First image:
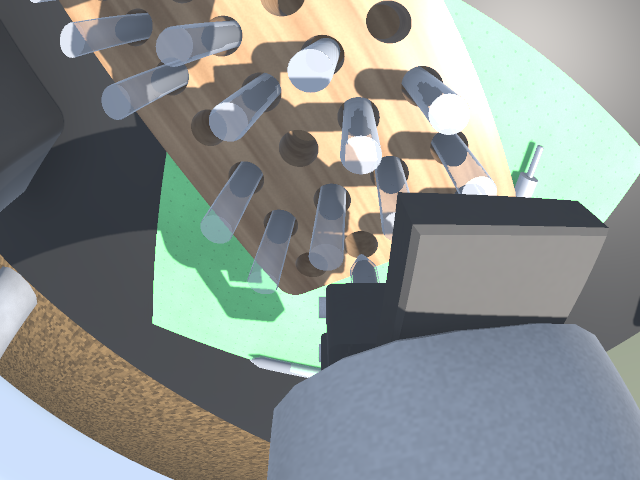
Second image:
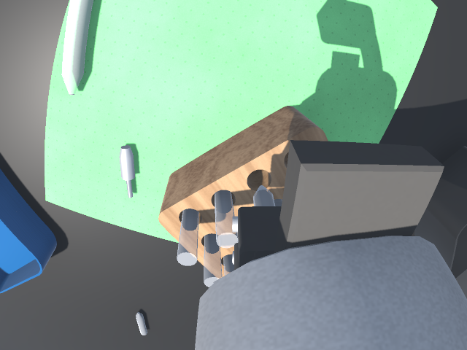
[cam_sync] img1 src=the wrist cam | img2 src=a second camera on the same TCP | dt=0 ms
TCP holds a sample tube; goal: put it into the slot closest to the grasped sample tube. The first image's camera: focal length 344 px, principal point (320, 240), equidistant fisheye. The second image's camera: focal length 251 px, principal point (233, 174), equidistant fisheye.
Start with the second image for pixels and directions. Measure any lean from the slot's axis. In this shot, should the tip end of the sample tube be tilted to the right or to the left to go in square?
It should be tilted to the left.
